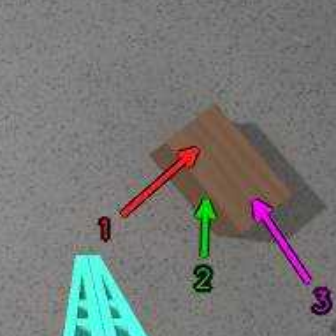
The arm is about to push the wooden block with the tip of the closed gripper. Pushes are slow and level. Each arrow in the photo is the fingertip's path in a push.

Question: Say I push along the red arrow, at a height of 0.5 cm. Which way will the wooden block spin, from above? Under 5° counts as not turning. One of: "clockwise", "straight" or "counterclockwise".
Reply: clockwise
